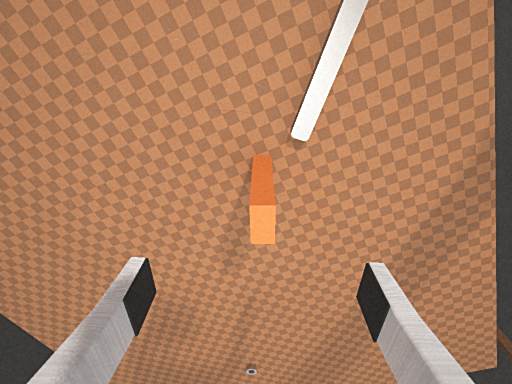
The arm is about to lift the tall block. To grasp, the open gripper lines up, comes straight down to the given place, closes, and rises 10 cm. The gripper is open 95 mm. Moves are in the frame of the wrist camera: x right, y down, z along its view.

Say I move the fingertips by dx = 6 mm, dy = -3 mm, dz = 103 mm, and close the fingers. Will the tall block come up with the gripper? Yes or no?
No
